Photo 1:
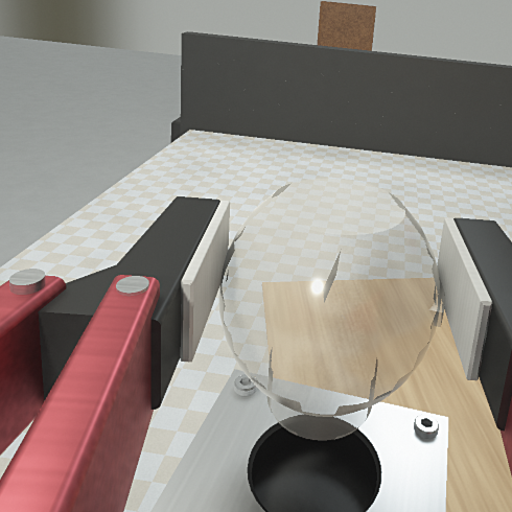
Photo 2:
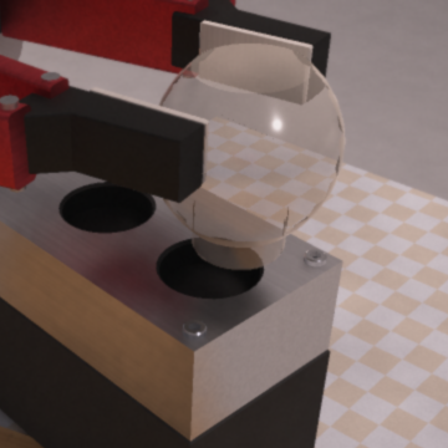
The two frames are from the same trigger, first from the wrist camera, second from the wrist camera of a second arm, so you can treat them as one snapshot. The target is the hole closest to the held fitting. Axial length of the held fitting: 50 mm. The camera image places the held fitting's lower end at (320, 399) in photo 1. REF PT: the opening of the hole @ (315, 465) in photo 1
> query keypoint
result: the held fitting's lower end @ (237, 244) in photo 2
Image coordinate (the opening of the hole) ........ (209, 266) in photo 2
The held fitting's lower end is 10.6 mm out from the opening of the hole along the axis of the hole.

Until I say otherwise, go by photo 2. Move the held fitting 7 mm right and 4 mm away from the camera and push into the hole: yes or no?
No. That move goes the wrong way. Move the held fitting 7 mm left and 4 mm away from the camera. Then slide it straight in.
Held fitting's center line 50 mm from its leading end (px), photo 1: (338, 203)
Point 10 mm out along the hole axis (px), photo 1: (318, 429)
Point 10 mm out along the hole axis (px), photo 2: (211, 236)
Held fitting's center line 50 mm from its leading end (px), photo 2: (251, 67)
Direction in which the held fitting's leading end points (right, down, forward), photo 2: [0.05, 0.76, 0.65]
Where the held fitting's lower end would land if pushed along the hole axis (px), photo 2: (235, 276)
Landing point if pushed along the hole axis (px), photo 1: (316, 435)
